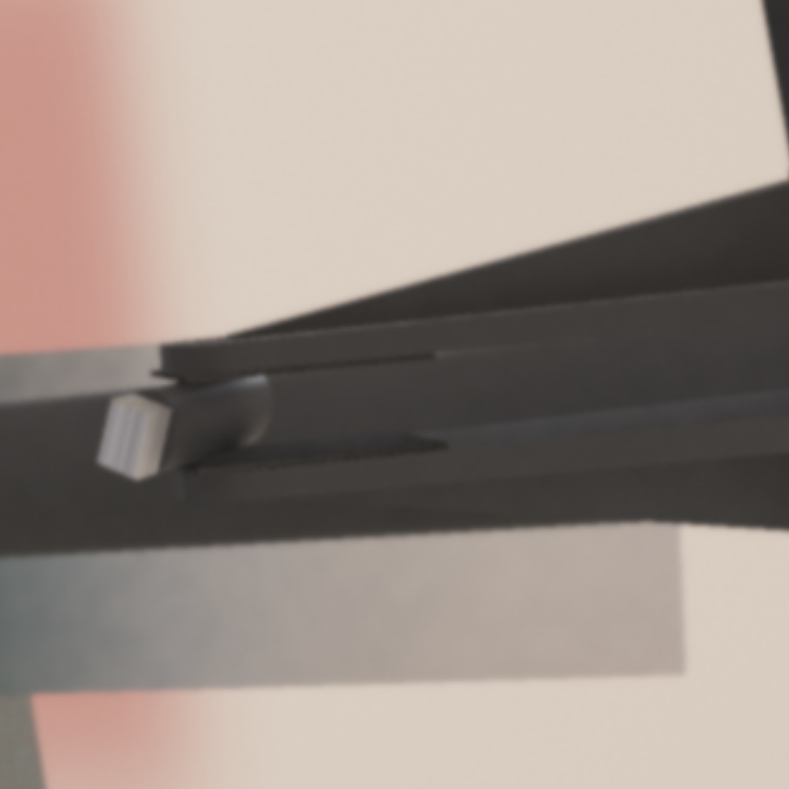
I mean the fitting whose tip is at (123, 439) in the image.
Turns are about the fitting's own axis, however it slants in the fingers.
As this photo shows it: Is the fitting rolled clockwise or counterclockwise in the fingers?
clockwise
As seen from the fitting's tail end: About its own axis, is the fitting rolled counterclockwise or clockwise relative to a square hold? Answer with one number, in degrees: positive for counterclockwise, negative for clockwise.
+21
